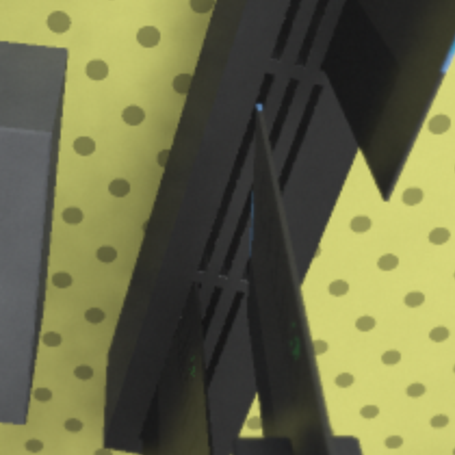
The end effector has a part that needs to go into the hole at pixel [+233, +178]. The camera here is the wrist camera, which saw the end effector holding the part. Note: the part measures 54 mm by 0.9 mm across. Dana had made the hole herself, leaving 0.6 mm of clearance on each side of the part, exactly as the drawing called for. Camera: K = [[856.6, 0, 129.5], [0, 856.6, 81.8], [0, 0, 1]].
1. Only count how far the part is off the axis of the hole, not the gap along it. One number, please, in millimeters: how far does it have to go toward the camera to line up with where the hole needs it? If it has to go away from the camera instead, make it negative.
-2.6 mm
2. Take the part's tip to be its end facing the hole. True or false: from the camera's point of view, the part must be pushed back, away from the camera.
True
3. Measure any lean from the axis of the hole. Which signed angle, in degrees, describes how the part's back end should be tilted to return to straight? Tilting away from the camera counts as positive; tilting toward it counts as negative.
-3°
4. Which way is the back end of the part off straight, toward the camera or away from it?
Away from the camera, by 3°.
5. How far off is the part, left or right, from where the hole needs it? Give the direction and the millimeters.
2.7 mm right
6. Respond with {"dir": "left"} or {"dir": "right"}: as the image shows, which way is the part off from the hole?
{"dir": "right"}
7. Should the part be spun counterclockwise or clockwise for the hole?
Clockwise
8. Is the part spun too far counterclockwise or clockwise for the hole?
Counterclockwise
